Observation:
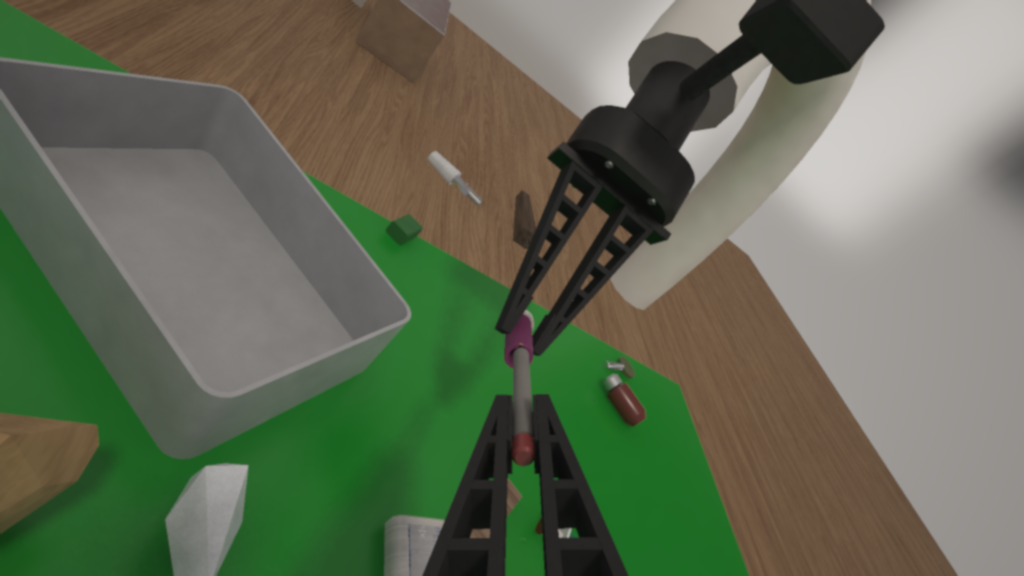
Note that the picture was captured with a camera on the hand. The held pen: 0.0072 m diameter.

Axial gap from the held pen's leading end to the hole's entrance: 12.8 mm
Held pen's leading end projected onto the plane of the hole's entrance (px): x=520, y=332
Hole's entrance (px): x=518, y=357
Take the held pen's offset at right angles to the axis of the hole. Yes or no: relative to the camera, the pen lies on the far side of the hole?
No
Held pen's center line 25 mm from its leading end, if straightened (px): x=521, y=369
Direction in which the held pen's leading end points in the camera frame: [0.01, -0.25, 0.97]
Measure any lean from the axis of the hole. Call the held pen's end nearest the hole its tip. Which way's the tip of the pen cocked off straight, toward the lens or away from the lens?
Away
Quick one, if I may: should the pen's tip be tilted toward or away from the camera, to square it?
Toward
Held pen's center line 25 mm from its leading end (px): x=521, y=364
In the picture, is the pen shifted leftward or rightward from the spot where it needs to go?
It's shifted rightward.
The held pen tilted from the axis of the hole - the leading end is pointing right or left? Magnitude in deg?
0 deg
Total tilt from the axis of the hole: 6 deg
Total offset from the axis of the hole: 14.6 mm
